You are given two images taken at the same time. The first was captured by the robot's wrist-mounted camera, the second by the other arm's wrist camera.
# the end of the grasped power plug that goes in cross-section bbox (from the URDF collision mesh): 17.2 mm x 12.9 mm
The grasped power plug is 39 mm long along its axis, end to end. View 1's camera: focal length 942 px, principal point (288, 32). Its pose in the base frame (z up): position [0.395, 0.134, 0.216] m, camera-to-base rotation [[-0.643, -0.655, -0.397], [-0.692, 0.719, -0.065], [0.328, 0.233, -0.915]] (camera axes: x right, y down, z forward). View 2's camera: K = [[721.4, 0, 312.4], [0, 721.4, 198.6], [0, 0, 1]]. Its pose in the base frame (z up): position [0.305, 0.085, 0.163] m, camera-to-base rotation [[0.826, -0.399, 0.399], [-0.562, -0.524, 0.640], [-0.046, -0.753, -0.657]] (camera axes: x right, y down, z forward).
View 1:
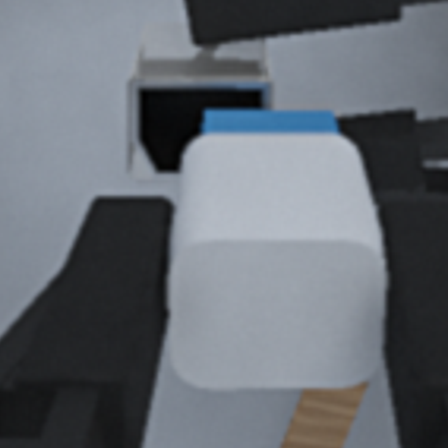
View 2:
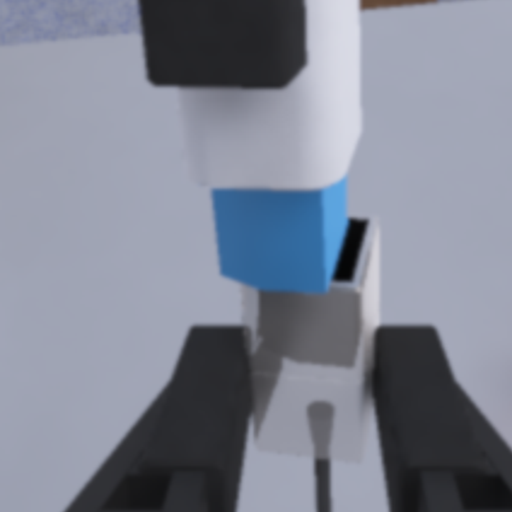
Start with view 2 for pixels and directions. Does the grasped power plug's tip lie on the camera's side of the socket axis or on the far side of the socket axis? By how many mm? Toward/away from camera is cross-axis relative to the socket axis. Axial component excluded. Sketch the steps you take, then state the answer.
View 2: tip at (285, 254), socket at (314, 245)
View 1: tip at (268, 153), socket at (200, 131)
Let g be the gap along the axis, d the offset away from view 2's camera, and s the offset to the right in view 2
s ≈ -3.7 mm
In view 2 it looks -1.0 mm out along the axis: 0.87 g + 0.49 d + 0.01 s = -1.0
In view 1 it looks 9.6 mm across the axis (right is positive): -0.96 d - 0.27 s = 9.6
Solving: g = 3.9 mm, d = -9.0 mm
Answer: 9.0 mm to the camera's side
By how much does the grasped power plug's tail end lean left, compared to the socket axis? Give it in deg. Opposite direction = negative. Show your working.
Tip at (285, 254)
10 mm back along its center line: (280, 179)
If it were straight, that would be at (281, 180)
The difference has a component of 0.5 px left
At about 8.63 px/mm, that's 0.5 / 8.63 = 0.1 mm
Its tail end leans asin(0.1 / 10) = 1° that way, so its tip points right
Answer: 1
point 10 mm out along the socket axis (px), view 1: (198, 159)
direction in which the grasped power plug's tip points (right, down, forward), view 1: [-0.04, -0.29, 0.96]
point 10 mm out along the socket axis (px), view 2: (311, 178)
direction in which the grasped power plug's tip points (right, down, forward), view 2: [0.04, 0.91, 0.41]
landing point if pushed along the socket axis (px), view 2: (287, 282)
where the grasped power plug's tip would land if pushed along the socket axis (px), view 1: (267, 142)
